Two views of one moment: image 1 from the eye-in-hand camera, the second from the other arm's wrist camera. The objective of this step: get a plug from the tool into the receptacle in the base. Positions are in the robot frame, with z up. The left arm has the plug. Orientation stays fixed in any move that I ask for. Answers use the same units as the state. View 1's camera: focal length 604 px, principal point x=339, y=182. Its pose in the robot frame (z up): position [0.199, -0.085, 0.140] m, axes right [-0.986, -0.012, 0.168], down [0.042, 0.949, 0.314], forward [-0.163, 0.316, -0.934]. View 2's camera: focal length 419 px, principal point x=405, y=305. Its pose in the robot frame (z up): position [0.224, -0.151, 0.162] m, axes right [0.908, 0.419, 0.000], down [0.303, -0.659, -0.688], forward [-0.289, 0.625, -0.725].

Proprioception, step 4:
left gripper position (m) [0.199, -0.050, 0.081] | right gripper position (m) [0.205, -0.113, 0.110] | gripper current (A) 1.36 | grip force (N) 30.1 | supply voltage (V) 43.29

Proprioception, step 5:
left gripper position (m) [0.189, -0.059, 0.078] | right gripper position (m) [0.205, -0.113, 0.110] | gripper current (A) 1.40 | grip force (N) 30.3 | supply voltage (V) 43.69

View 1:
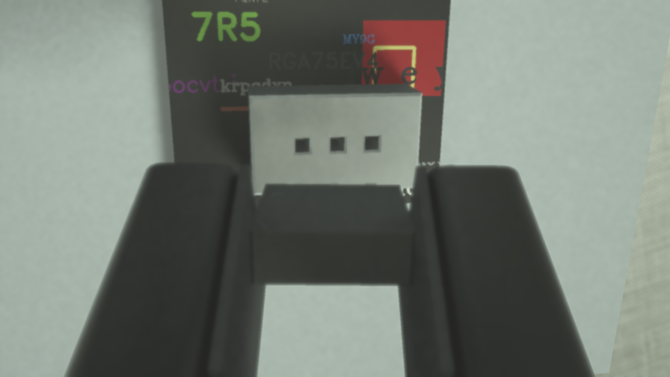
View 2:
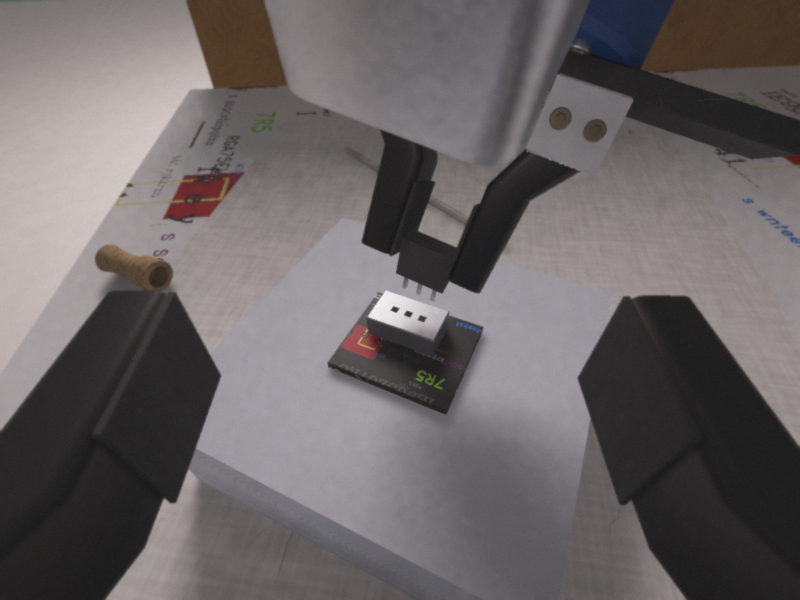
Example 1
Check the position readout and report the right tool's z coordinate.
0.110 m

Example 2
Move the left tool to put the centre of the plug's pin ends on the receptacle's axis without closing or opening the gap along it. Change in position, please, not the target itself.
[-0.002, -0.004, 0.000]

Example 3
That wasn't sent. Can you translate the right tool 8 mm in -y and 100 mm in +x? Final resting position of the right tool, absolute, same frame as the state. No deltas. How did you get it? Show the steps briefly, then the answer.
Now at [0.205, -0.113, 0.110]
Move by [0.100, -0.008, 0.000]
x: 0.205 + 0.100 = 0.305
y: -0.113 - 0.008 = -0.121
z: 0.110 + 0.000 = 0.110
So: [0.305, -0.121, 0.110]
